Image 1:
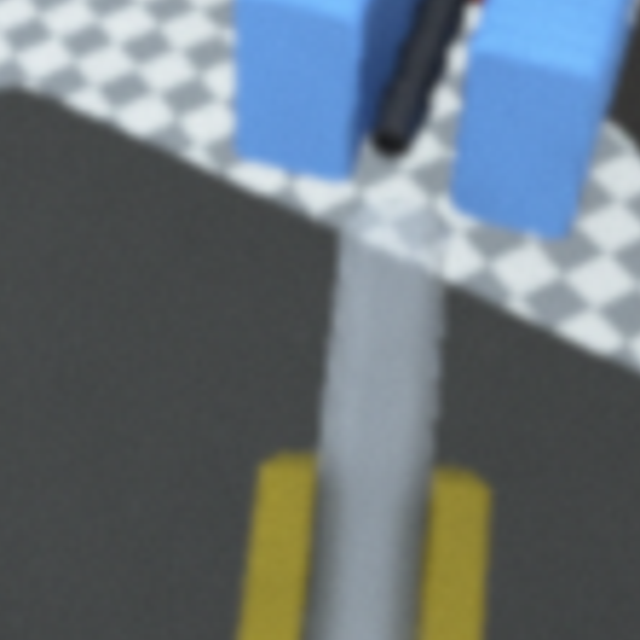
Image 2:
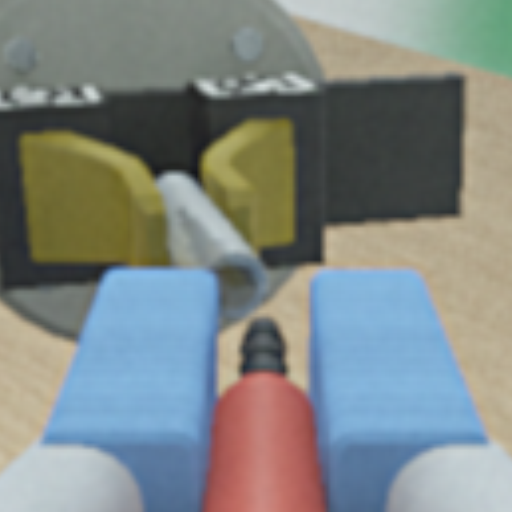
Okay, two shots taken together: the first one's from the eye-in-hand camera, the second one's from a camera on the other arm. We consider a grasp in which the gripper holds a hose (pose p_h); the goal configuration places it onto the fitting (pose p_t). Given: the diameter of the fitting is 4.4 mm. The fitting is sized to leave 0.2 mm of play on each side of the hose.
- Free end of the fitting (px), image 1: [389, 145]
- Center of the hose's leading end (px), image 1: [395, 228]
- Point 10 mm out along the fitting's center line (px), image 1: [350, 246]
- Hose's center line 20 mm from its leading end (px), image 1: [373, 478]
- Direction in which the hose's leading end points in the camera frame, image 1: [0.08, -0.83, 0.55]
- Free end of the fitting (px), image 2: [263, 332]
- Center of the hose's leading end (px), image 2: [233, 286]
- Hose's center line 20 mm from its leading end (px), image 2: [200, 239]
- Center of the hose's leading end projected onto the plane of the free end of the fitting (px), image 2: [231, 316]
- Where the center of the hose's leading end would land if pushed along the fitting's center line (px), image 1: [428, 139]
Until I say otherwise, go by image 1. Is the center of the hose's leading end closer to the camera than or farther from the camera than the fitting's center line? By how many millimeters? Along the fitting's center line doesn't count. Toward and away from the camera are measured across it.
2.1 mm closer
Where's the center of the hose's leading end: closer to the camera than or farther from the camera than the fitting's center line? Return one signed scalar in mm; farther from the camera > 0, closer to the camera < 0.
-2.1
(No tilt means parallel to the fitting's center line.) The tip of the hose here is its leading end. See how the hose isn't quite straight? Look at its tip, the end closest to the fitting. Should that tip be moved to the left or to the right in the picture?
Right
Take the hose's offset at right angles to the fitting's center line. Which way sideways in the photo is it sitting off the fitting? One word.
right
